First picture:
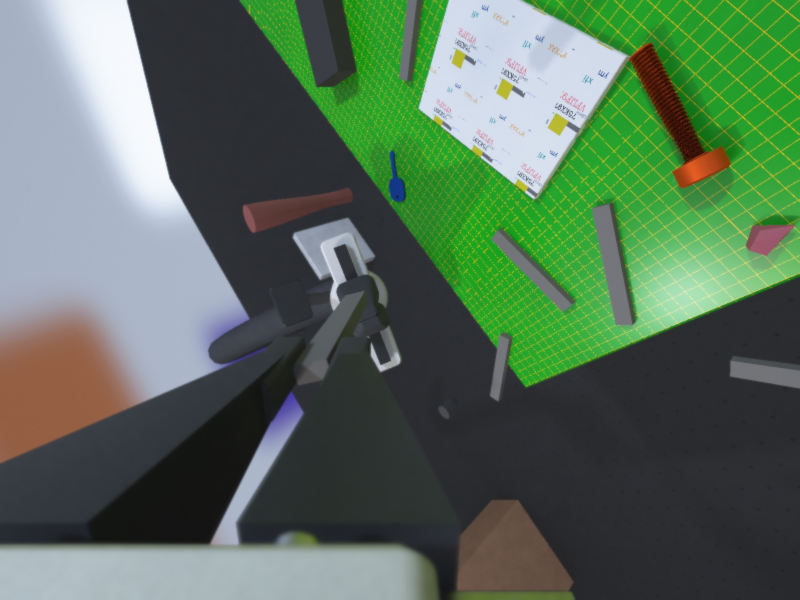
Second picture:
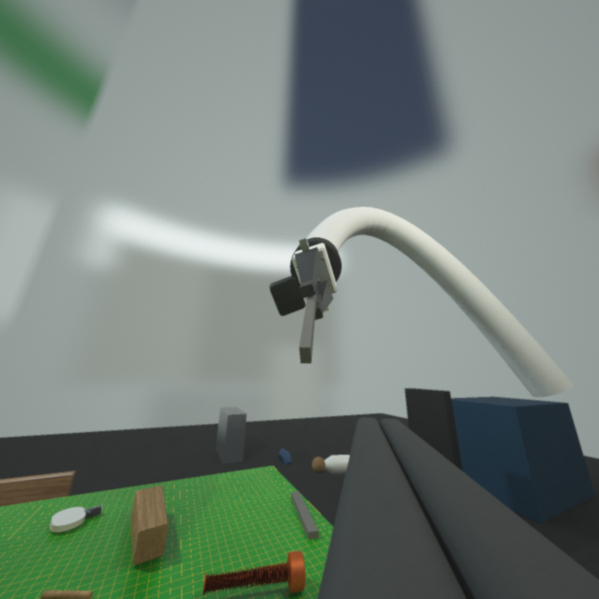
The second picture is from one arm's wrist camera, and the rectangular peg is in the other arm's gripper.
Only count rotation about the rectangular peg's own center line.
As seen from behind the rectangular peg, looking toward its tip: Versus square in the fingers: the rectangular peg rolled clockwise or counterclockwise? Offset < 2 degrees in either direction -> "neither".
counterclockwise
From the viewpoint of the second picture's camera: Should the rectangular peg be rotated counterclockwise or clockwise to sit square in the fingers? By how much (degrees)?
14 degrees counterclockwise
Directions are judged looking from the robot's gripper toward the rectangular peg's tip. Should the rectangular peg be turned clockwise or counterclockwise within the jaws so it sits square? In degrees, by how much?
14 degrees clockwise
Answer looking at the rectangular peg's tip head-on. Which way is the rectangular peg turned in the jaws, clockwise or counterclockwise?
clockwise
